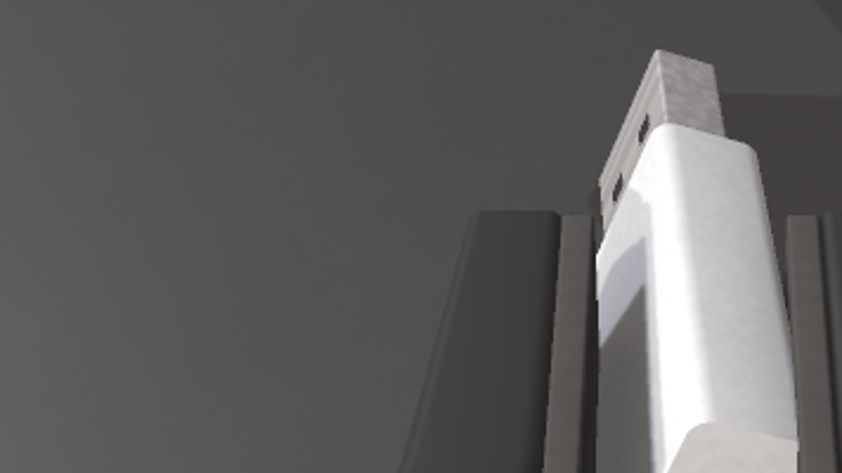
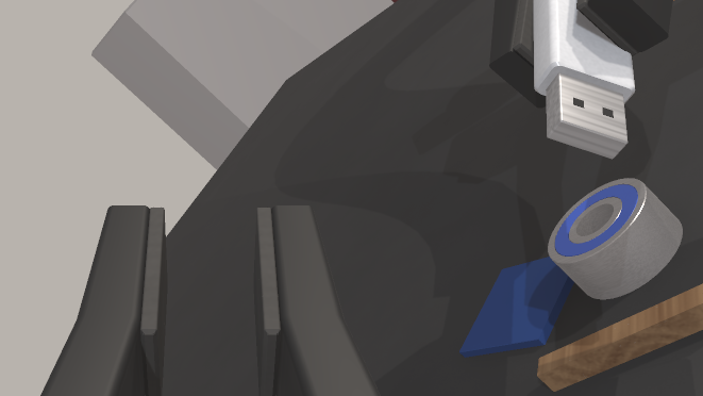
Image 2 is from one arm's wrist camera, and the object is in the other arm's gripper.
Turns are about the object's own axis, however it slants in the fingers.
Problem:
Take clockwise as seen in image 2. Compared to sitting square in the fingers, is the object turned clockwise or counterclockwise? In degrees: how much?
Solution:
counterclockwise, 21°
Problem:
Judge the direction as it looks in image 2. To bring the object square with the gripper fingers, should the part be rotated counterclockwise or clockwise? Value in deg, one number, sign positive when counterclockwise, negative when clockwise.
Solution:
-21
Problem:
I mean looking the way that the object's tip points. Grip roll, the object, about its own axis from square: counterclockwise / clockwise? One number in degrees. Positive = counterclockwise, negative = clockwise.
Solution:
-21
